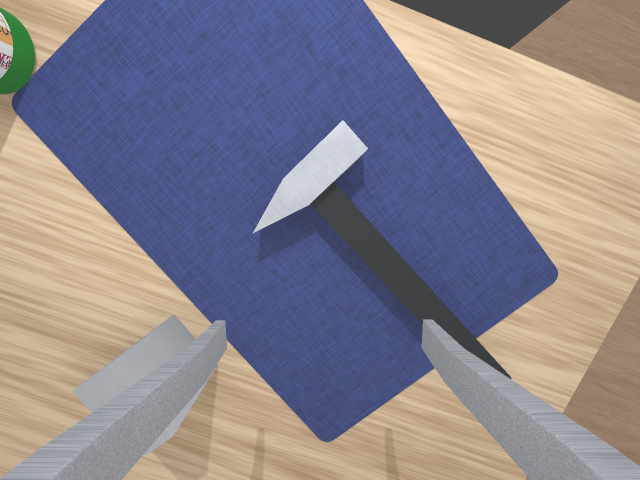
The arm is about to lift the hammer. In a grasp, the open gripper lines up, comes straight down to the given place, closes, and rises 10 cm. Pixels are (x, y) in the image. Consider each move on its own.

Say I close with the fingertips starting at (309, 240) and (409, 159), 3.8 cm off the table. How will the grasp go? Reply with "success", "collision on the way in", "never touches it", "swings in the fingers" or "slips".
never touches it

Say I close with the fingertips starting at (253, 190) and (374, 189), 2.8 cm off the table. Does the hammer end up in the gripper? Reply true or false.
false
